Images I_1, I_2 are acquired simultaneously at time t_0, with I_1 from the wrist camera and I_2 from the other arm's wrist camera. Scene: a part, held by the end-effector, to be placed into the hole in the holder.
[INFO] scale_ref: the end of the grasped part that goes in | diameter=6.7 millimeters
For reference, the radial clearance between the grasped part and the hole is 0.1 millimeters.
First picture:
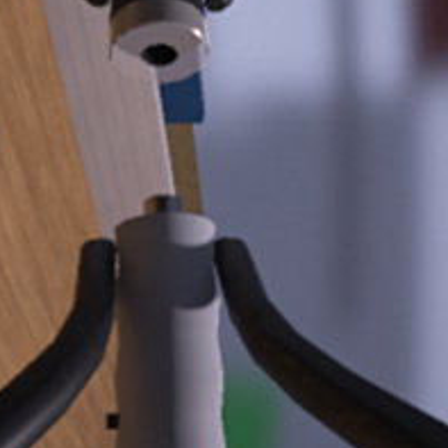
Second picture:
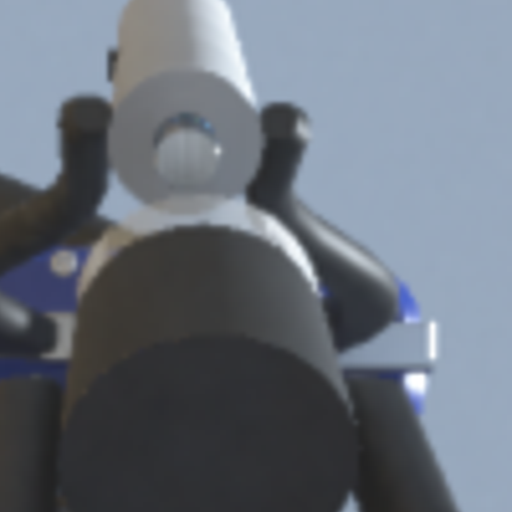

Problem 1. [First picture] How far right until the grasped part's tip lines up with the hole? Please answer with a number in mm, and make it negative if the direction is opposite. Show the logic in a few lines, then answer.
Tip at [163, 201], hole at [159, 55]
Gap along the axis ≈ 28.7 mm
Pushed straight in, it lands at [158, 63]
Its miss has a component of 1.6 px left
Scale that way ≈ 5.19 px/mm
Offset = 1.6 / 5.19 = 0.3 mm
So: 0.3
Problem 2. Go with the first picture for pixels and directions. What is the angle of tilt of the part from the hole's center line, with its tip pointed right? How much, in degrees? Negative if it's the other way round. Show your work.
Tip at [163, 201]
30 mm back along its center line: [168, 381]
If it were straight, that would be at [168, 381]
The difference has a component of 0.0 px left
At about 6.7 px/mm, that's 0.0 / 6.7 = 0.0 mm
Its back end leans asin(0.0 / 30) = 0° that way
So: 0
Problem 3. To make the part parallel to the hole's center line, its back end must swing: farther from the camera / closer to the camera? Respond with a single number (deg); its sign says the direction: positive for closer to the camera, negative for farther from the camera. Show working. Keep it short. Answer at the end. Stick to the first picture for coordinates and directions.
If it were straight, the part would be seen about 68° from end-on
It's seen about 68° from end-on
Its back end leans 68 - 68 = 0°
So: 0
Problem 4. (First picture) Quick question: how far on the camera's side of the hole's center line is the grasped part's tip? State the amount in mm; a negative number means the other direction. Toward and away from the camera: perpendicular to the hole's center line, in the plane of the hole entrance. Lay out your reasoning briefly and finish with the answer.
The first picture: tip at [163, 201], hole at [159, 55]
The second picture: tip at [186, 159], hole at [196, 304]
Let g be the gap along the axis, d the offset away from the first picture's camera, and s the offset to the right in the first picture
s ≈ -0.3 mm
In the first picture it looks 24.3 mm out along the axis: 0.8 g + 0.6 d = 24.3
In the second picture it looks 14.7 mm out along the axis: 0.44 g + 0.88 d - 0.2 s = 14.7
Solving: g = 28.6 mm, d = 2.3 mm
So: -2.3
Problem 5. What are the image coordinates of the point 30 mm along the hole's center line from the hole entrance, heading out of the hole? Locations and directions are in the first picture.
[165, 202]
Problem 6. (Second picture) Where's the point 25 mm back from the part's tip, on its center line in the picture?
[180, 90]
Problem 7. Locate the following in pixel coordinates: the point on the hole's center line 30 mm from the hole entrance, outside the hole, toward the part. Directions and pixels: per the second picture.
[186, 177]
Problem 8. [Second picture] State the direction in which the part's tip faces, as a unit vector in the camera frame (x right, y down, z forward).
[-0.02, 0.22, -0.97]
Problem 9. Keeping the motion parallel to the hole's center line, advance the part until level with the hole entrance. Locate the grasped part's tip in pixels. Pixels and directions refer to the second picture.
[196, 277]
